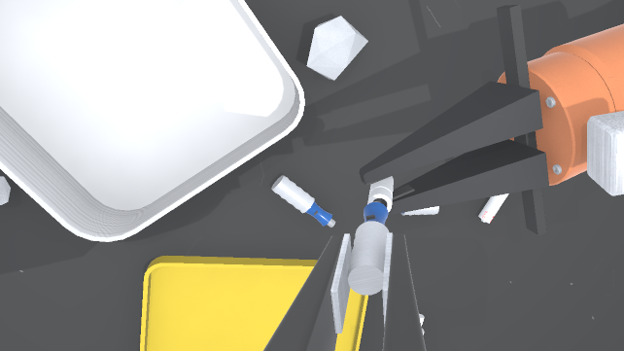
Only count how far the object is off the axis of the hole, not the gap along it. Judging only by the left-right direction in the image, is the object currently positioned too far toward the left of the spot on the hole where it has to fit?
Yes
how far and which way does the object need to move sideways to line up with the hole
1.2 mm right
